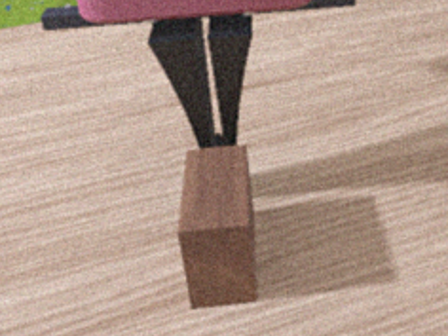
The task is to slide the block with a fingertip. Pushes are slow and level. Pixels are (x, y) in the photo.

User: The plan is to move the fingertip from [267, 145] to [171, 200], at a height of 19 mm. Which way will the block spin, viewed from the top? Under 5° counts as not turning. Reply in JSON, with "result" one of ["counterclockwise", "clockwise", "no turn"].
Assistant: {"result": "counterclockwise"}

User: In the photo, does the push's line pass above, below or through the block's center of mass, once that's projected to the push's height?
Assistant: Above it

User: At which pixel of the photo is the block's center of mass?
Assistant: [220, 222]

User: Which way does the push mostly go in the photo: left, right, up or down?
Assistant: left
